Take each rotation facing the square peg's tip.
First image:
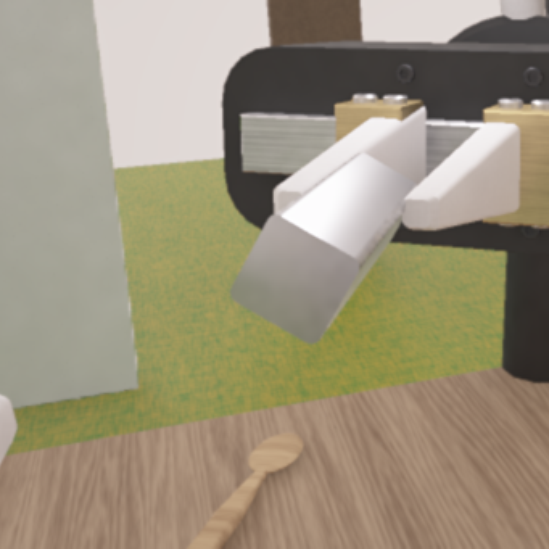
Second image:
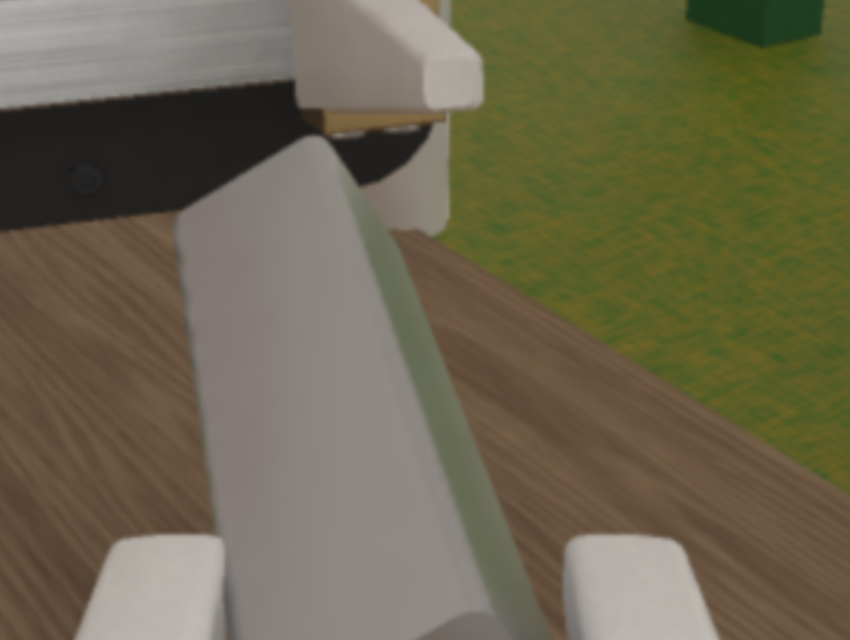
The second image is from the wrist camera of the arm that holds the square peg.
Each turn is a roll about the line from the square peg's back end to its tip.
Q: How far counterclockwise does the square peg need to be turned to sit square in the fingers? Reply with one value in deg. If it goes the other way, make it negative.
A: 29.5
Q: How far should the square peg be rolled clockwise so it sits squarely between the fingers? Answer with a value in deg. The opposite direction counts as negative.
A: -29.5
